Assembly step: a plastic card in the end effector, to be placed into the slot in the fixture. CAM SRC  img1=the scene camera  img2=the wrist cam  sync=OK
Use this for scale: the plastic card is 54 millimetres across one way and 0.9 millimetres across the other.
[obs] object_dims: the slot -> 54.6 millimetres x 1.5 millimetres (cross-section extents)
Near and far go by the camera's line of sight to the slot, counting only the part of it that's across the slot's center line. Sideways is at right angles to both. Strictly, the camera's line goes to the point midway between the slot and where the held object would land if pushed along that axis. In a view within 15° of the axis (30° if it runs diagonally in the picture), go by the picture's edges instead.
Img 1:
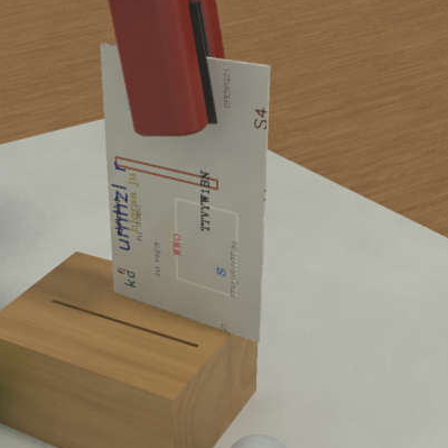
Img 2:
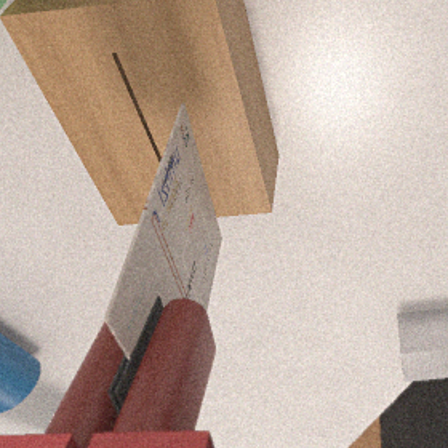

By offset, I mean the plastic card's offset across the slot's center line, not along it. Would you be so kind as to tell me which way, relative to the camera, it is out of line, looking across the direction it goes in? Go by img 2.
Away from the camera
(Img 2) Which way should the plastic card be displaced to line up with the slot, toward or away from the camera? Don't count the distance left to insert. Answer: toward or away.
toward
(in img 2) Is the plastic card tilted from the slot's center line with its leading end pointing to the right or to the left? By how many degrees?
0°
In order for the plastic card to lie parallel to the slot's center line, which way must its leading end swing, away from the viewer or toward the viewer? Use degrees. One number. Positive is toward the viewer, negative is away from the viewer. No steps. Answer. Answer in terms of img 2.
0
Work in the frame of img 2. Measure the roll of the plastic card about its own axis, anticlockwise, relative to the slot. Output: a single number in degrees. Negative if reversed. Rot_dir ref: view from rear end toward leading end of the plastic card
-4
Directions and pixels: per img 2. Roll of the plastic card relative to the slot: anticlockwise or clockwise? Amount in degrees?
Clockwise, 4°
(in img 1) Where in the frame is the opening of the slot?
(121, 322)
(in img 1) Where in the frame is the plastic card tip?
(182, 315)
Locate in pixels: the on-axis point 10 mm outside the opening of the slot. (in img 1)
(119, 295)
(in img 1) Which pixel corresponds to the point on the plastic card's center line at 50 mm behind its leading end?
(181, 173)
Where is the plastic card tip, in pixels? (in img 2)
(204, 178)
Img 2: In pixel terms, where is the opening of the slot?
(151, 140)
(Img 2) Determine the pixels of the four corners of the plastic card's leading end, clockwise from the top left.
(183, 106), (185, 106), (221, 234), (219, 234)
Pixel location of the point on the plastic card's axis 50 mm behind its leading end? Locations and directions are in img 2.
(176, 283)
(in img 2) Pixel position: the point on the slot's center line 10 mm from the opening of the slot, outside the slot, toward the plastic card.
(144, 158)
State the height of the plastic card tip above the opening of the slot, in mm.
0.1 mm
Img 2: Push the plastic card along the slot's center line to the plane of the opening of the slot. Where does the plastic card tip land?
(204, 177)
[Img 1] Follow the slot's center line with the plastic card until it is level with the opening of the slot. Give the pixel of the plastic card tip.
(182, 316)
